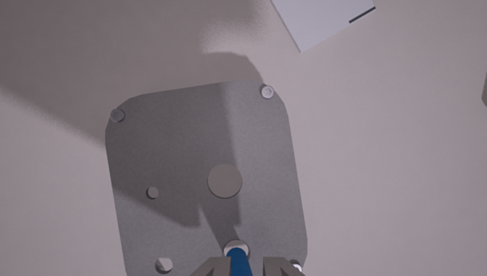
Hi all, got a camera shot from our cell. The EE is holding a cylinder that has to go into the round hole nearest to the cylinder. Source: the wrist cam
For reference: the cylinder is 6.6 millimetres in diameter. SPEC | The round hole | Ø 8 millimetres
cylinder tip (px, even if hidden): x=236, y=257
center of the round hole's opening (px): x=236, y=253
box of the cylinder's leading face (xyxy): [227, 248, 244, 265]
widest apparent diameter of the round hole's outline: 25 px
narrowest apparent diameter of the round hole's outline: 25 px
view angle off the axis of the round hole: 21.6 degrees
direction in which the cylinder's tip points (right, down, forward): [-0.11, 0.02, 0.99]
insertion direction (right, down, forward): [-0.03, 0.00, 1.00]
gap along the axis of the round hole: 1.5 mm
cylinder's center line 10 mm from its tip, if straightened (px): x=236, y=271
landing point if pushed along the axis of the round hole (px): x=236, y=255
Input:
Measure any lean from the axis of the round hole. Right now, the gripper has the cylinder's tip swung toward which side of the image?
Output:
Left
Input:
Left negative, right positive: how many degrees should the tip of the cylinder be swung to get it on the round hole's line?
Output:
4.4°
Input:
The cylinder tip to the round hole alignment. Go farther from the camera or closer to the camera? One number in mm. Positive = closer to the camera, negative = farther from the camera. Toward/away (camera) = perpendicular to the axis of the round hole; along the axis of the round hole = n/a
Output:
0.7
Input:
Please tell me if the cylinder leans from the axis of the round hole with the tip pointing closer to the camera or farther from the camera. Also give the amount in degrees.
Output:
farther, 1.4 degrees
